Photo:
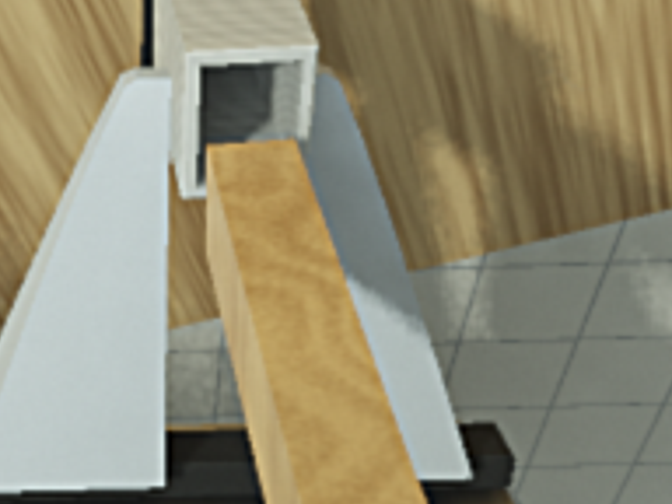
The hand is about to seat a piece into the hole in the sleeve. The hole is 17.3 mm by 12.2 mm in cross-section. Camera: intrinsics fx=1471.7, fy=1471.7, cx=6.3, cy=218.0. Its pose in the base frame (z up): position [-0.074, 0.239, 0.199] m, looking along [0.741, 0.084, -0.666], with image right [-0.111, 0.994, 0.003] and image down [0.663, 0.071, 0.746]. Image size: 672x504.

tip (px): [249, 197]
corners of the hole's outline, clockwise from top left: [199, 65], [303, 59], [293, 183], [195, 188]
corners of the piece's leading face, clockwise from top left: [206, 145], [294, 138], [290, 246], [206, 253]
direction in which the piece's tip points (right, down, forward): [-0.03, -0.57, 0.82]
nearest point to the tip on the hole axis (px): [261, 168]
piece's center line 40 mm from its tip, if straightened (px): [318, 433]
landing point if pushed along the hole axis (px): [236, 154]
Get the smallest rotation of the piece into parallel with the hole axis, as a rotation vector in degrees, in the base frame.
[0, 0, 0]
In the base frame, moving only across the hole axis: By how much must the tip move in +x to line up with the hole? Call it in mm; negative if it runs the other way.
-4.0
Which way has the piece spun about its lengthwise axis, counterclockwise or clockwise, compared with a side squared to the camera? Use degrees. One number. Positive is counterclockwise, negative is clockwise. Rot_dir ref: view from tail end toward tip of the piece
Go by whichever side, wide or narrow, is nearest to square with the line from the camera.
-14
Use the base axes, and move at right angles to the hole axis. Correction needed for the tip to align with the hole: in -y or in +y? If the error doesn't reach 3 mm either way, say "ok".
ok
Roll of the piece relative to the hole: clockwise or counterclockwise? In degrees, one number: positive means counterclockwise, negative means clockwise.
2
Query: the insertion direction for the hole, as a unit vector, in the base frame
[0.24, 0.00, -0.97]
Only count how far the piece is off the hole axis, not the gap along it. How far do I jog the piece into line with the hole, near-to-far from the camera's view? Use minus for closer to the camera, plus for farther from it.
-3.4 mm
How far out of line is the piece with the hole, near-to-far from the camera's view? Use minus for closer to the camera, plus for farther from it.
+3.4 mm
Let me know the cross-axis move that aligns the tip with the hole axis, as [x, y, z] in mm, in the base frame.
[-4.0, 0.6, -1.0]
